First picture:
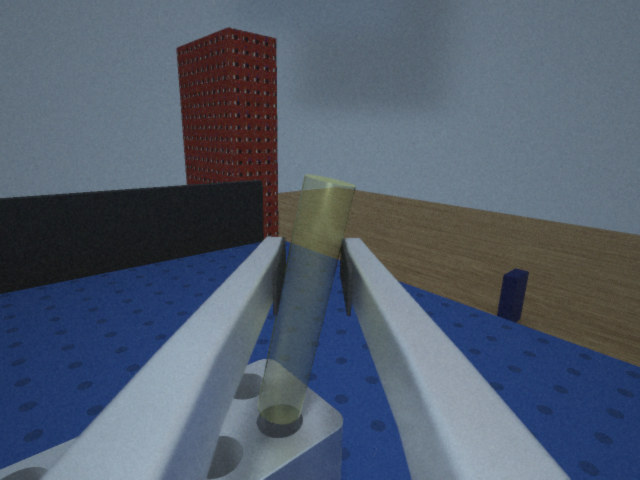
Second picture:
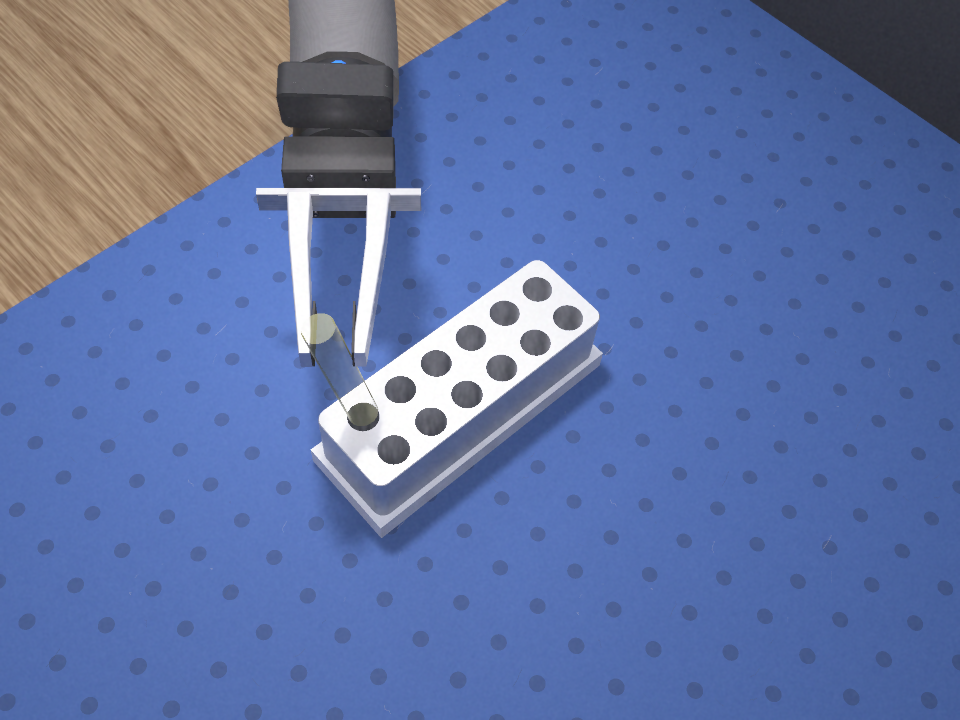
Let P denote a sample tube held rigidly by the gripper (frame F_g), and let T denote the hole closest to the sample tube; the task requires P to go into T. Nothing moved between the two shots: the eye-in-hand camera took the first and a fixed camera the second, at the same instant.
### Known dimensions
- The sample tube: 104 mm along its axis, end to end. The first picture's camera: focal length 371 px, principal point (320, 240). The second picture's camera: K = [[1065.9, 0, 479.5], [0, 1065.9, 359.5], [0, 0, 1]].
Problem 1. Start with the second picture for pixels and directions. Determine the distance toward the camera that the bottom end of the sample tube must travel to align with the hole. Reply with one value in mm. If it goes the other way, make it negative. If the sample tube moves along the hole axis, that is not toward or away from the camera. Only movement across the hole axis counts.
-0.2
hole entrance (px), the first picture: (280, 420)
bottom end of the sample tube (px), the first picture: (279, 409)
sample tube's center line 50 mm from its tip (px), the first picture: (301, 308)
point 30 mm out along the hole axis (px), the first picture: (279, 361)
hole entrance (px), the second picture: (363, 416)
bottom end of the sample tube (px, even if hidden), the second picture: (363, 412)
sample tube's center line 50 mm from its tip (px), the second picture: (343, 375)
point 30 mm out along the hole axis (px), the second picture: (361, 394)
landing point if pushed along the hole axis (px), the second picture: (363, 416)
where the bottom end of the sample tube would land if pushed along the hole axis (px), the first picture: (279, 419)
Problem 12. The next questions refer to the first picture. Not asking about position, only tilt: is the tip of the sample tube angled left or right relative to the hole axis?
left
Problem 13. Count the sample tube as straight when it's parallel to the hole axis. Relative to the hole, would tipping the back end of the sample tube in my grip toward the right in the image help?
No
